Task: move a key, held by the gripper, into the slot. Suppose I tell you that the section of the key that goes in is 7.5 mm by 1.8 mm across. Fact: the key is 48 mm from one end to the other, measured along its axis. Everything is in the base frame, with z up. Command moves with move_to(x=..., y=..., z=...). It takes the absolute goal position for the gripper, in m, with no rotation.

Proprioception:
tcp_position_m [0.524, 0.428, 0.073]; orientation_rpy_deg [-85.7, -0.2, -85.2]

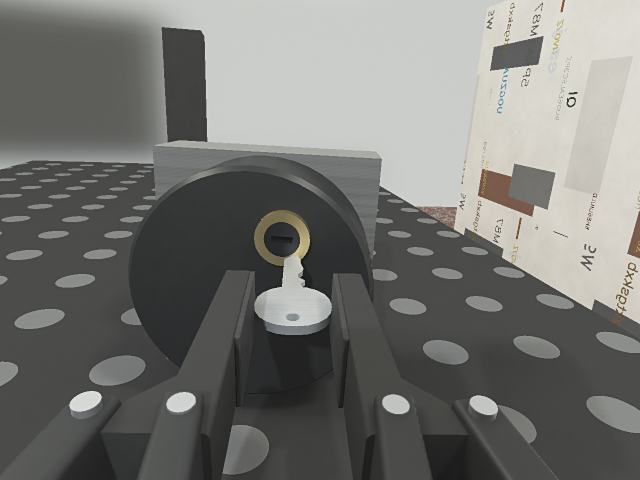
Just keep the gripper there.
move_to(x=0.524, y=0.428, z=0.073)
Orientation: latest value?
[-85.7, -0.2, -85.2]
